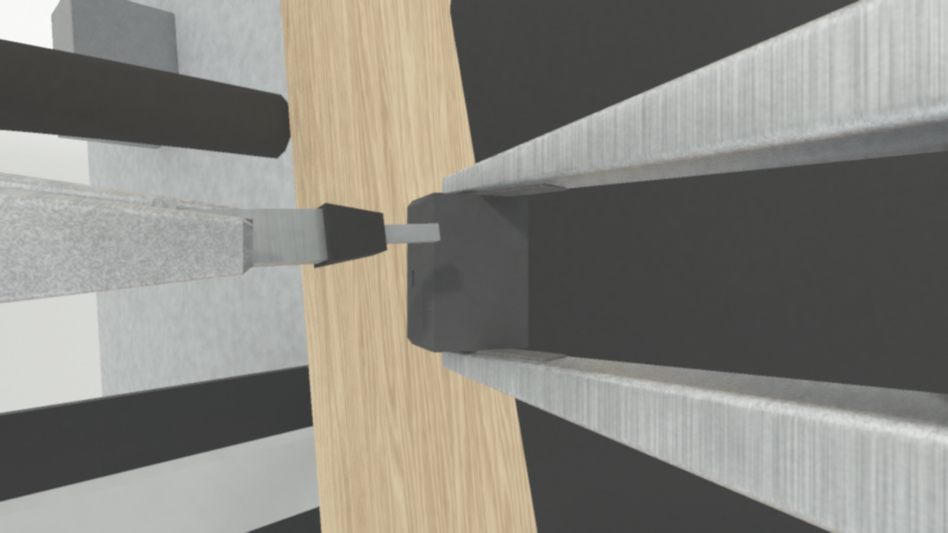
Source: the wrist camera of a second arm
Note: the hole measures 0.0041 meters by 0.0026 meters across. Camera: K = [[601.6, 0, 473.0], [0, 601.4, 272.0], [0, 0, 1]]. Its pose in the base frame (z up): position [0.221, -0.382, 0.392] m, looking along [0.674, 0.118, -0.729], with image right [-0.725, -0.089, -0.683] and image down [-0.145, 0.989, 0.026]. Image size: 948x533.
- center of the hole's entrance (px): x=412, y=279
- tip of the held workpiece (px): x=437, y=232
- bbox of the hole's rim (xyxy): [411, 271, 414, 287]
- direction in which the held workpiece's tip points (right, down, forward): [0.83, -0.06, 0.55]
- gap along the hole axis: 1 mm
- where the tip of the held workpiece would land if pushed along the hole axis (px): x=439, y=232
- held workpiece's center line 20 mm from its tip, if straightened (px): x=348, y=230
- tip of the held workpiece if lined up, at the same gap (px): x=410, y=279

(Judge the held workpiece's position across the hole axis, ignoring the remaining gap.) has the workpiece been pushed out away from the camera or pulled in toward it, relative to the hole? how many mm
pulled in toward the camera, 21 mm

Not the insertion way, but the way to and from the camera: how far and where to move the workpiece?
21 mm farther from the camera

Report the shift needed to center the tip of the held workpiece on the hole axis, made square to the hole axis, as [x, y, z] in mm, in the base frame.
[17.2, 13.5, -8.4]

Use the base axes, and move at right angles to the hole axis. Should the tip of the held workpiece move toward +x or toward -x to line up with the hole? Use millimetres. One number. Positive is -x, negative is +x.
-17

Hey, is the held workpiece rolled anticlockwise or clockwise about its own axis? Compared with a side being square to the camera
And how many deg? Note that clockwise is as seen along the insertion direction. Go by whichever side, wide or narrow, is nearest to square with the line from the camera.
Can't tell exactly from this view: probably between 0° and 28° anticlockwise. A closer look or another angle would help.

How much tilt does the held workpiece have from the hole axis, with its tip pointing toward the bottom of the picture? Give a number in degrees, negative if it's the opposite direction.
-3

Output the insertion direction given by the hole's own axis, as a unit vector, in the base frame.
[-0.41, -0.04, -0.91]

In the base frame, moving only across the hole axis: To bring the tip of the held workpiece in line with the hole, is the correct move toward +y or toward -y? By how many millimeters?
14 mm +y

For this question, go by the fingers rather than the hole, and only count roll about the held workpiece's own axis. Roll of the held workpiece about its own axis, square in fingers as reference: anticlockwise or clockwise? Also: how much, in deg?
Can't tell exactly from this view: probably between 12° anticlockwise and 40° anticlockwise. I'd look again from closer, or from another side.

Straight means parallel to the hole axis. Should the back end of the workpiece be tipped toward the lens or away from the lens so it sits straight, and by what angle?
Away from the lens, 11°

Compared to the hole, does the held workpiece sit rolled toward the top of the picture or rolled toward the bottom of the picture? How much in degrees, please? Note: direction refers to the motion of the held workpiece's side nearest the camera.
Can't tell exactly from this view: probably between 29° up and 1° up. I'd look again from closer, or from another side.

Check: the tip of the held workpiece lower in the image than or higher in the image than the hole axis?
higher
